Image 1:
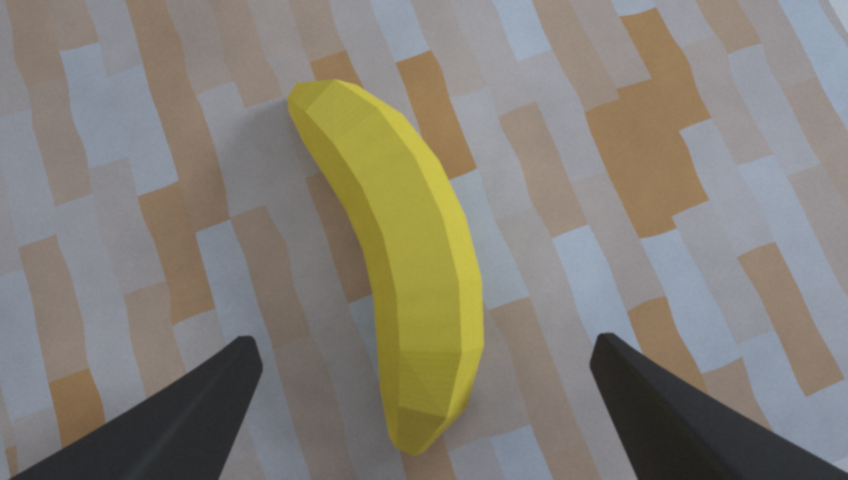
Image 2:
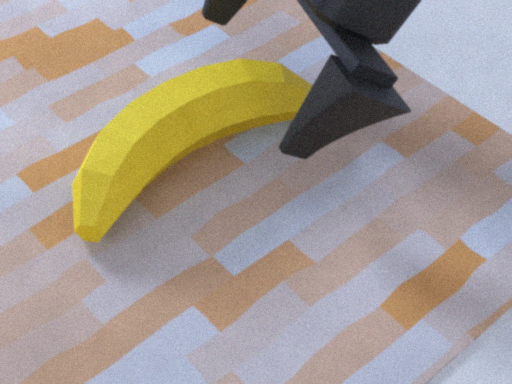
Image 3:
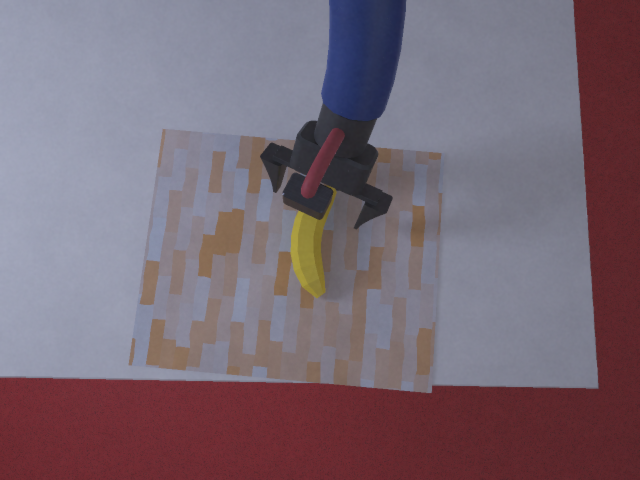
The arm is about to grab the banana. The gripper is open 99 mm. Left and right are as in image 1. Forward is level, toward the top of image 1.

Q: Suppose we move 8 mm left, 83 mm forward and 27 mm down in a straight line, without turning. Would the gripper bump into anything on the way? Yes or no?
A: Yes
